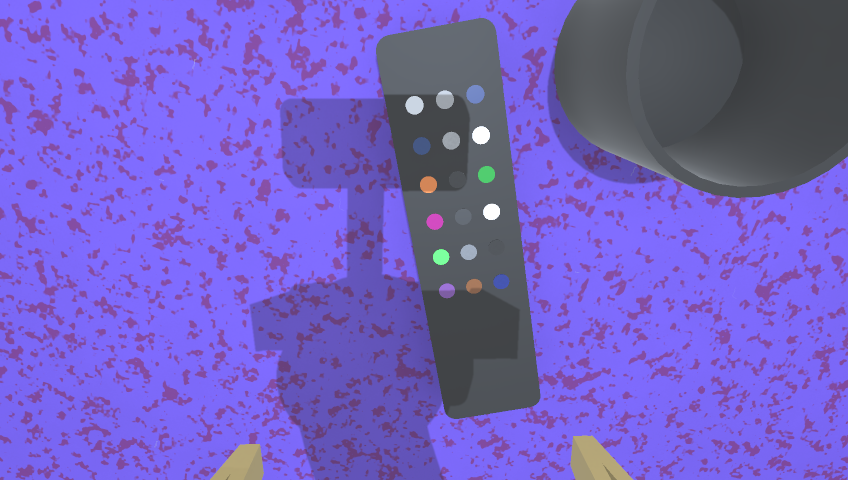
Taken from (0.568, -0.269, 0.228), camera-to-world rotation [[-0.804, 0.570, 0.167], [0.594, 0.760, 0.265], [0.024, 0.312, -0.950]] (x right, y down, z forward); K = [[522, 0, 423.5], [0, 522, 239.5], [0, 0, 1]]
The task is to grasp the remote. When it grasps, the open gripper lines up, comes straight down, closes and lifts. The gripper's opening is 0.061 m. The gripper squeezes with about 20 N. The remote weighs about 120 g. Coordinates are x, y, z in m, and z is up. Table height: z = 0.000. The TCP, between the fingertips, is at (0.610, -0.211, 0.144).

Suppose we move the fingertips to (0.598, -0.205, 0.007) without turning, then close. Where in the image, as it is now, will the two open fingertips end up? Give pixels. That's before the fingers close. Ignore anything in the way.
(374, 235) and (511, 232)

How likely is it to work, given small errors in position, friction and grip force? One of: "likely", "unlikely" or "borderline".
unlikely

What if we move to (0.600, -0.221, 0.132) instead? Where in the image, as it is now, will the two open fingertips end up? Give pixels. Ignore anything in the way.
(280, 363) and (571, 356)
